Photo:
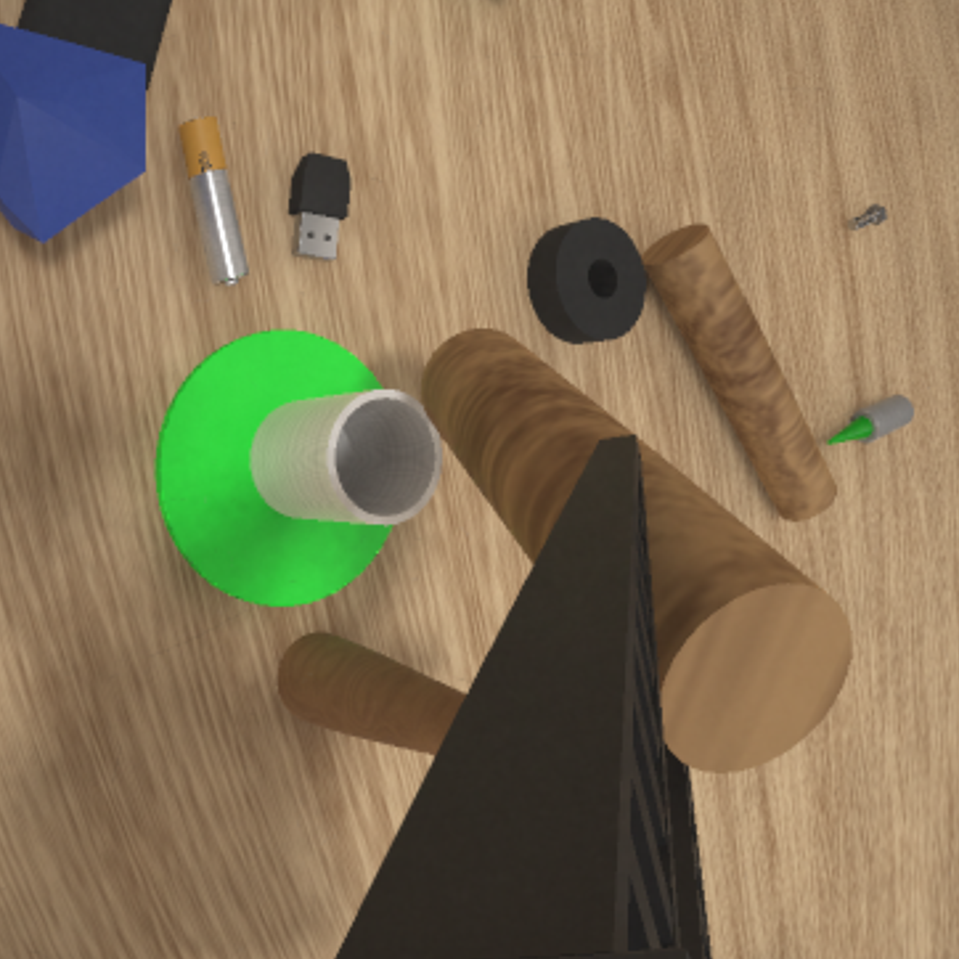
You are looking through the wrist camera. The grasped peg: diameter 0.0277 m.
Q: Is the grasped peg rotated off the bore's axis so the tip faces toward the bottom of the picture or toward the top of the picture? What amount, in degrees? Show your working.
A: Tip at [478, 385]
50 mm back along its center line: [549, 460]
If it were straight, that would be at [634, 371]
The difference has a component of 85.0 px toward the bottom of the picture
At about 5.23 px/mm, that's 85.0 / 5.23 = 16.3 mm
Its rear end leans asin(16.3 / 50) = 19° that way, so its tip points toward the top of the picture
=> 19° up
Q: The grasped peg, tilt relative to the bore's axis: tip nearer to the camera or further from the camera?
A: further
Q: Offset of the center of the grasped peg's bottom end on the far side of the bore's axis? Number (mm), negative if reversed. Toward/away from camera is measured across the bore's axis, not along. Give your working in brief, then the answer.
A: Tip at [478, 385], bore at [386, 457]
Gap along the axis ≈ 16.7 mm
Pushed straight in, it lands at [437, 390]
Its miss has a component of 55.0 px further from the camera
Scale that way ≈ 3.46 px/mm
Offset = 55.0 / 3.46 = 15.9 mm
=> 15.9
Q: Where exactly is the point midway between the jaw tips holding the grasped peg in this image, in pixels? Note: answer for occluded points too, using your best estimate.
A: [638, 542]
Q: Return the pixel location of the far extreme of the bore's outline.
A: [435, 452]
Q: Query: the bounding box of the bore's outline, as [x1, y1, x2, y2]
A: [335, 398, 434, 516]
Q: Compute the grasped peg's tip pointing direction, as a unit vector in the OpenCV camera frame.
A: [-0.41, -0.44, 0.80]
